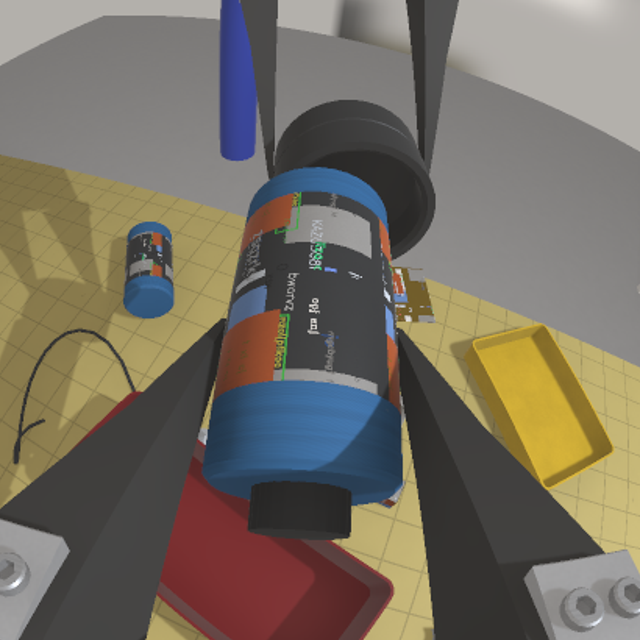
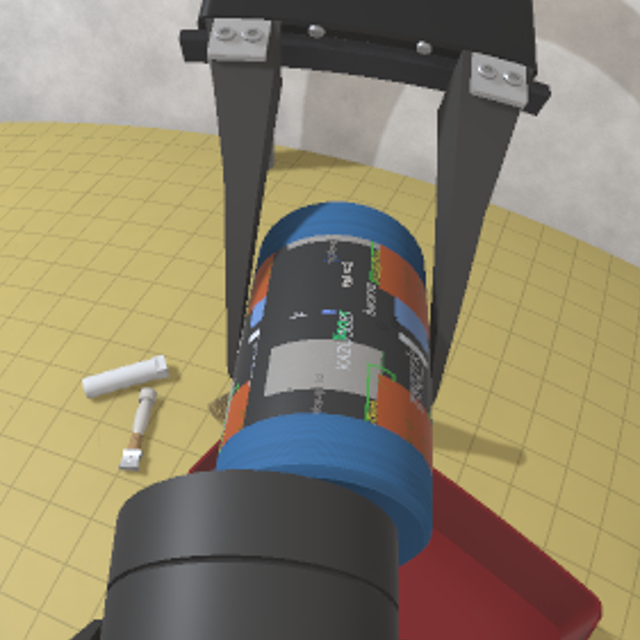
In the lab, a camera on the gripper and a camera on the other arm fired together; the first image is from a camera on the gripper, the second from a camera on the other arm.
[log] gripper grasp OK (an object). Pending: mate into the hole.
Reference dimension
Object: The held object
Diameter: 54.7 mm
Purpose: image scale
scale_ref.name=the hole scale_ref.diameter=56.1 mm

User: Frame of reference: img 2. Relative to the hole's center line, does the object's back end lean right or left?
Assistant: right

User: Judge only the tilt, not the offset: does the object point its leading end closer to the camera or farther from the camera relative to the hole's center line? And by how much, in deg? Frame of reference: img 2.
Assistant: closer, 3.4°
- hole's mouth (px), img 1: (354,213)
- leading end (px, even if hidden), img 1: (317,219)
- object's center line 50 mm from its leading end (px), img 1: (311,325)
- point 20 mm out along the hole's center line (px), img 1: (359,247)
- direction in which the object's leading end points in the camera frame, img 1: [0.06, -0.85, 0.53]
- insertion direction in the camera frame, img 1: [-0.01, -0.82, 0.58]
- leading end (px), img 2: (318,534)
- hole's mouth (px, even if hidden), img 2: (256,539)
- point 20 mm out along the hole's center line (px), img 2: (261,466)
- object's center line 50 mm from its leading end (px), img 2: (333,379)
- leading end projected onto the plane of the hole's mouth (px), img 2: (318,545)
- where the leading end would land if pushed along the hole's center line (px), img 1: (317,215)

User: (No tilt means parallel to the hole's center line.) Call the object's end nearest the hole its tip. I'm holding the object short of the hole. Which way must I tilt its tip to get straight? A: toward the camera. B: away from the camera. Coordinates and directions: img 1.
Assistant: B

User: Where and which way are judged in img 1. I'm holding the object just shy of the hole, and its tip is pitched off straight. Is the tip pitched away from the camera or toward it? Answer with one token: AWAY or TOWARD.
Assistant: TOWARD
